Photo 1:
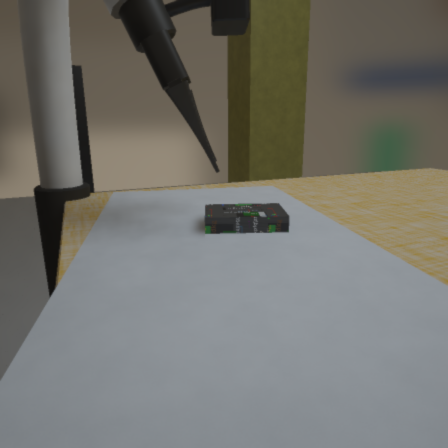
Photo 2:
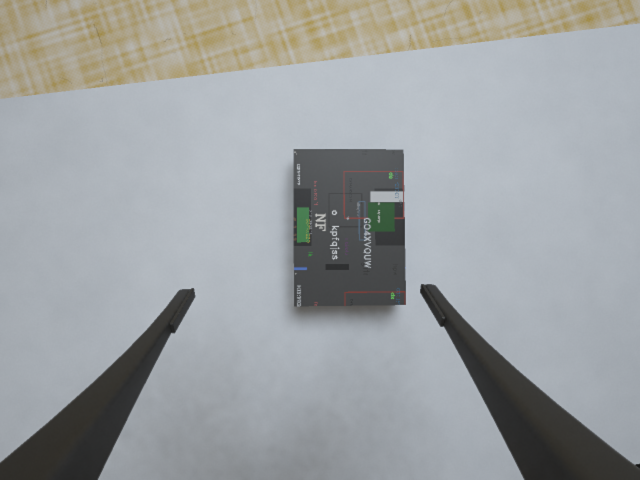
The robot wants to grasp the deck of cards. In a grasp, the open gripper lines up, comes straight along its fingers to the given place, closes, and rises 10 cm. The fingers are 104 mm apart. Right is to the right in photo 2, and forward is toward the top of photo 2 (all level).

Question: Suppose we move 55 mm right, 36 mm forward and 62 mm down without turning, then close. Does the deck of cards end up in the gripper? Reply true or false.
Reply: false

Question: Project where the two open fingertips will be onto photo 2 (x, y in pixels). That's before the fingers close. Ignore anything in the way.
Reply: (314, 225) and (470, 223)

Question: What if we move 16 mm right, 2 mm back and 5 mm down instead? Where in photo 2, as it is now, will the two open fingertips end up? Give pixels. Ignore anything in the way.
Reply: (232, 295) and (448, 291)

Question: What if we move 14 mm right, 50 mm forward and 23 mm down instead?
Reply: (238, 192) and (430, 190)
